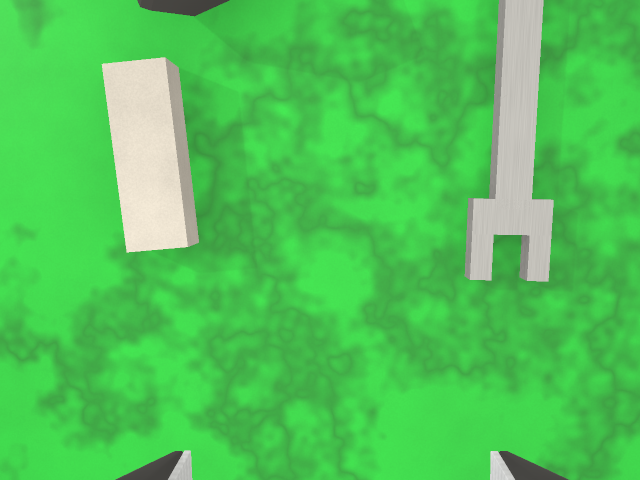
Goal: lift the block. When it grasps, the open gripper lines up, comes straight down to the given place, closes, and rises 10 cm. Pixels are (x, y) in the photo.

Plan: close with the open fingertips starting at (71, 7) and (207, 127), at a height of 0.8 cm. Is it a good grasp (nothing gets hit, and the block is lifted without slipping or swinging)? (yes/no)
no
